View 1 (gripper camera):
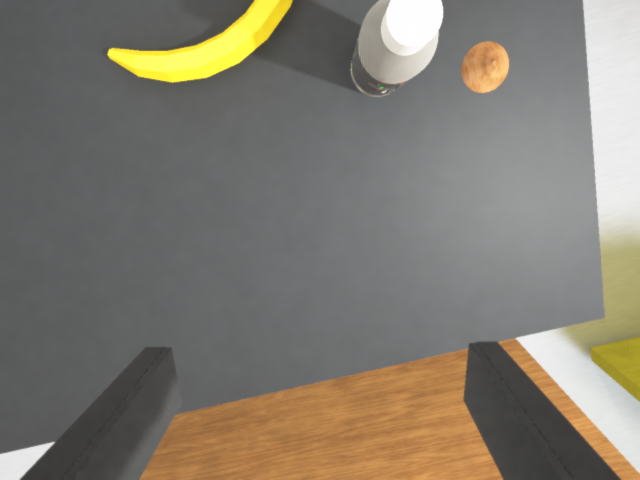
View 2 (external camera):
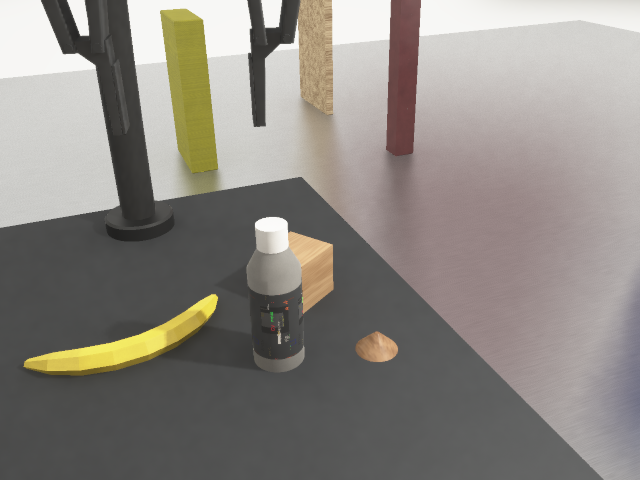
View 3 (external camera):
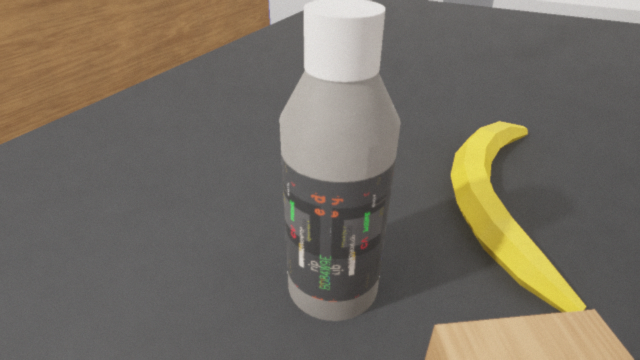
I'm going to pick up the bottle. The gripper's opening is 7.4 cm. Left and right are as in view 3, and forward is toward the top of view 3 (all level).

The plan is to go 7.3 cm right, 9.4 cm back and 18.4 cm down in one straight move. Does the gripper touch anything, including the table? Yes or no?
Yes
